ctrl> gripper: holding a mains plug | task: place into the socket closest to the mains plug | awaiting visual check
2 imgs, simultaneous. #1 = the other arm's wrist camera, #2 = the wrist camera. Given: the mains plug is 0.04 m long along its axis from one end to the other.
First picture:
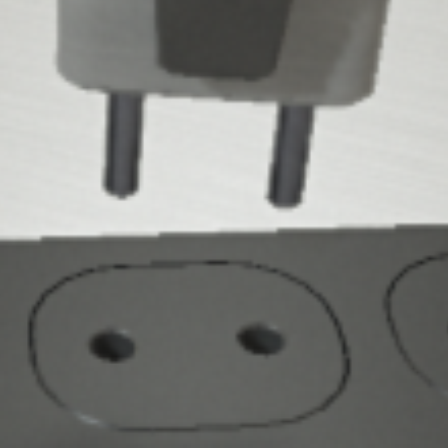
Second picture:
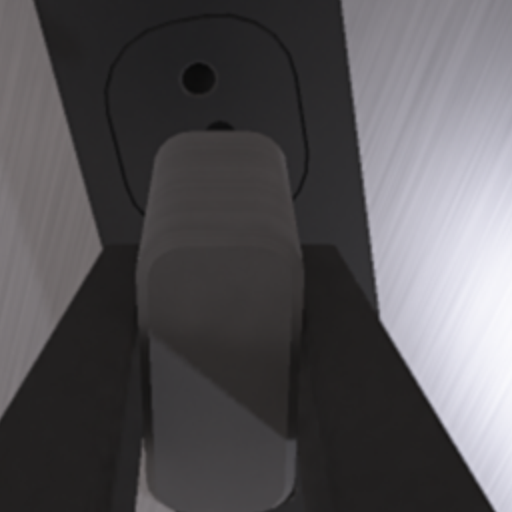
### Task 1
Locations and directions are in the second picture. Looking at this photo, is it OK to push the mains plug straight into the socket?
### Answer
Not yet. Tilt the mains plug's back end 5° right, pivoting on its tip. Turn it 10° counterclockwise, as seen from its back end. Then slide it straight in.
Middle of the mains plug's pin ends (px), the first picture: (202, 196)
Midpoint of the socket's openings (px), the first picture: (188, 341)
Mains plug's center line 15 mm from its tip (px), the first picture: (213, 78)
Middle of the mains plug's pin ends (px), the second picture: (220, 195)
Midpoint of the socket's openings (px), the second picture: (209, 132)
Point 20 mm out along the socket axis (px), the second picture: (218, 186)
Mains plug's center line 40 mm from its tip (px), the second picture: (220, 390)
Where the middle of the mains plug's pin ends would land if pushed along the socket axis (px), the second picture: (209, 133)
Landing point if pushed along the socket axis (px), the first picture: (186, 341)
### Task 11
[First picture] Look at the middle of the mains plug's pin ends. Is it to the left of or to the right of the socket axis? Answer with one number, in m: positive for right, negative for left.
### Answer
-0.0002
